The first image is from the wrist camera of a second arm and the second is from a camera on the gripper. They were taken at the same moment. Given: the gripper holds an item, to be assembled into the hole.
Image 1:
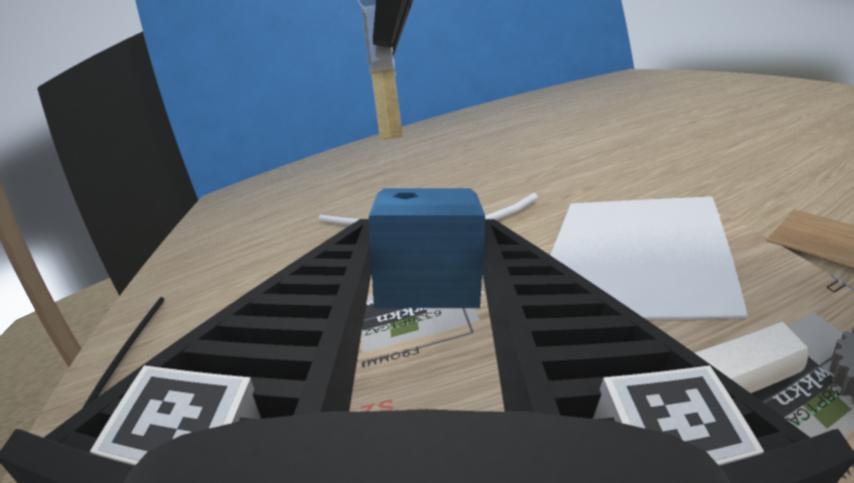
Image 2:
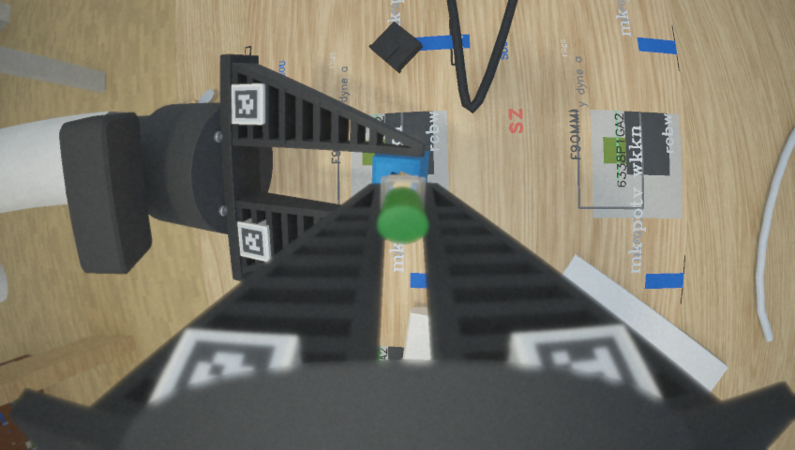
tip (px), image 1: [391, 138]
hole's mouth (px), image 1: [405, 195]
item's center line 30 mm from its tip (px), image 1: [376, 20]
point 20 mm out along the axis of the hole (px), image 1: [404, 110]
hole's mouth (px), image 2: [394, 180]
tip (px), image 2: [402, 179]
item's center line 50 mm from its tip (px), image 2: [402, 203]
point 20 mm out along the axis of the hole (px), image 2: [380, 193]
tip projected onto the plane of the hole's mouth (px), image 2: [409, 172]
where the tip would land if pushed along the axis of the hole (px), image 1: [392, 189]
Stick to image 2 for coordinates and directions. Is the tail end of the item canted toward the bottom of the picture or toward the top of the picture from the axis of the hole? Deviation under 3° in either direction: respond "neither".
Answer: up
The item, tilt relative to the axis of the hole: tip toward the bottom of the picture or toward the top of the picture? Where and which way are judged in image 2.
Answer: down
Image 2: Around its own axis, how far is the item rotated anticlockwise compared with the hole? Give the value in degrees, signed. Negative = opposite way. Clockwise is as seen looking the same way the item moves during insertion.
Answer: +1
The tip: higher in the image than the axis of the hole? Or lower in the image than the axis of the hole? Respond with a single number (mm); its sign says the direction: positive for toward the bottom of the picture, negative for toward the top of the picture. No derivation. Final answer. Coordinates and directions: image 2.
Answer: -3
